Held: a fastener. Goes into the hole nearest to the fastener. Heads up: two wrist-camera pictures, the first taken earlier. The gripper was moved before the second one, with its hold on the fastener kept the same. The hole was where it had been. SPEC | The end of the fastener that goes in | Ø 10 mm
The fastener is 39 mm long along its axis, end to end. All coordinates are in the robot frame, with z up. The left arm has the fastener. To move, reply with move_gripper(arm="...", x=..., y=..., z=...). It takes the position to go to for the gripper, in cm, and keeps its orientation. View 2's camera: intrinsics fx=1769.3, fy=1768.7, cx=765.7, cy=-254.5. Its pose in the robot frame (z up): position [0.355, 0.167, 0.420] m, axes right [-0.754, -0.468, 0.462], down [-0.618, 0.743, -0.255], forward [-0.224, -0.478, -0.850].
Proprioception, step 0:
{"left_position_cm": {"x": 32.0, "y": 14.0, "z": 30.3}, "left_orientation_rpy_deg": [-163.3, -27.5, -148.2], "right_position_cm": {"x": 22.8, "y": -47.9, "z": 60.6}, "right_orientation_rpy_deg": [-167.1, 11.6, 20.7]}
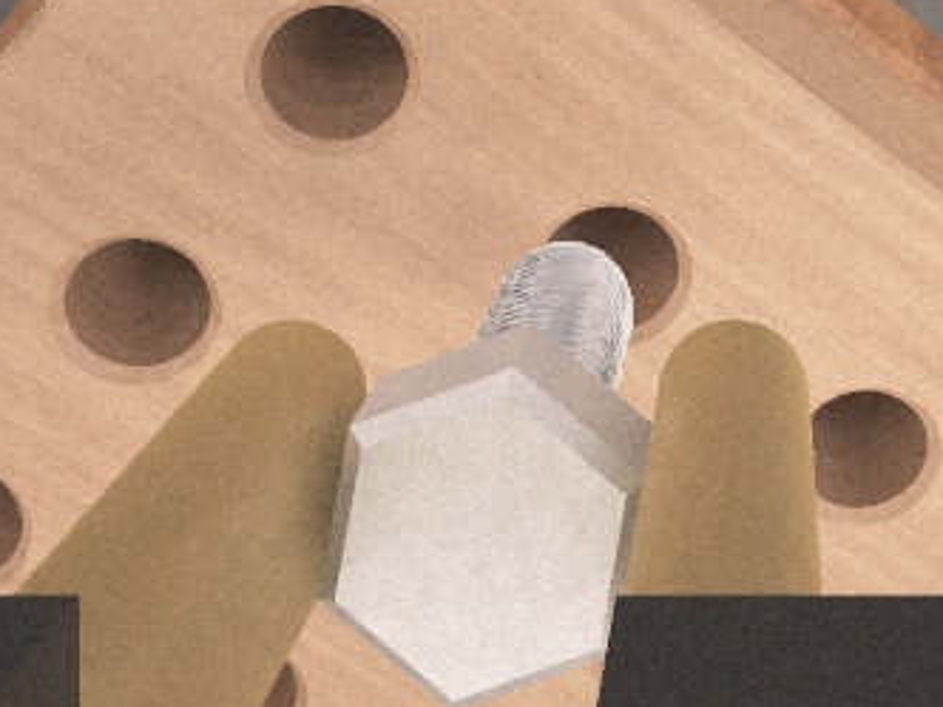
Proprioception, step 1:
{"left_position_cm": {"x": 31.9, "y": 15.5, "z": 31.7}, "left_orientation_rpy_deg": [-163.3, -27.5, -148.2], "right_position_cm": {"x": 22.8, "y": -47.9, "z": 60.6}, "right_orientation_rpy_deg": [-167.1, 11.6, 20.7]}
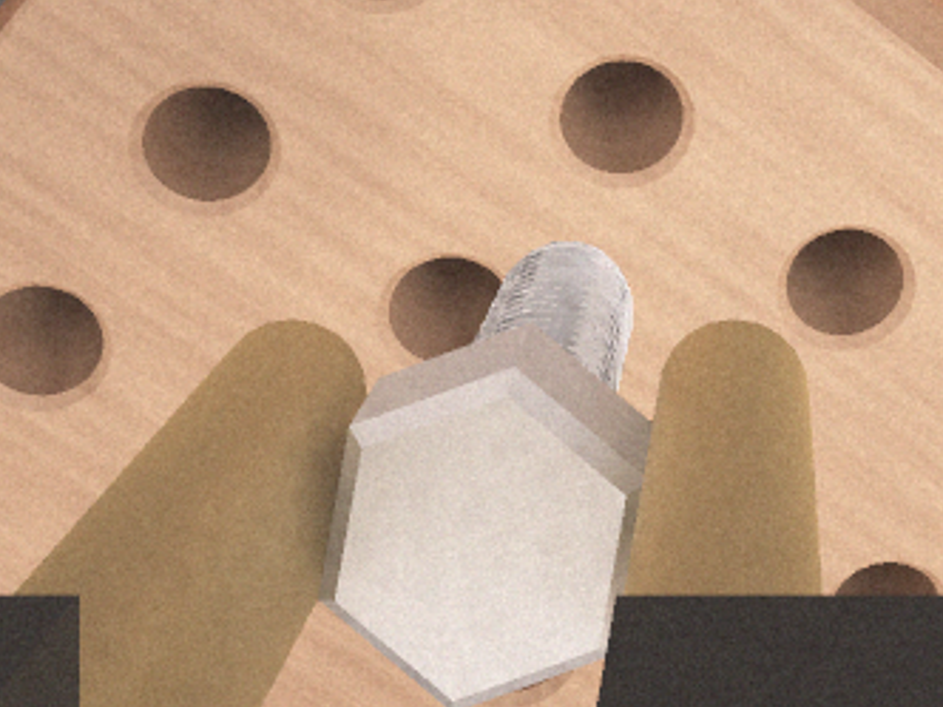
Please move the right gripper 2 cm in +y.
move_gripper(arm="right", x=22.8, y=-45.9, z=60.6)
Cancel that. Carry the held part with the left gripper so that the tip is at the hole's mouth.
move_gripper(arm="left", x=31.5, y=13.4, z=29.3)
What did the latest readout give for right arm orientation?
[-167.1, 11.6, 20.7]
